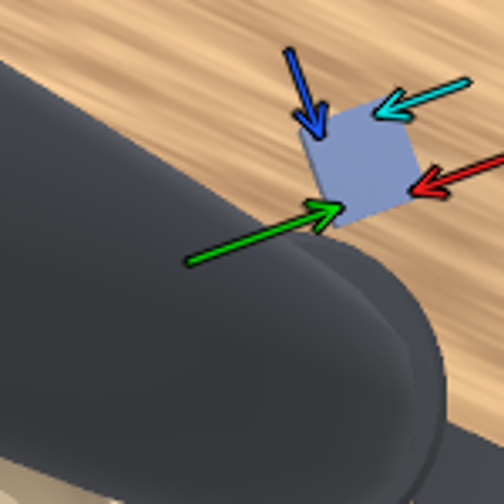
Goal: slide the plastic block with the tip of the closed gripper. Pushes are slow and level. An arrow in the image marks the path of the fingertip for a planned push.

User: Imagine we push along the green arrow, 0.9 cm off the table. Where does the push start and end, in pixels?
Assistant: From [188, 262] to [337, 207]

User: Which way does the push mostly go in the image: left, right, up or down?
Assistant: right

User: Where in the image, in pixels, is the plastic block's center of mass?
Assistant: [362, 162]

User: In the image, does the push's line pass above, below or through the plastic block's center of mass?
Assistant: Below it

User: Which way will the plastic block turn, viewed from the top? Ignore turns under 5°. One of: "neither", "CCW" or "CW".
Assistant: CCW
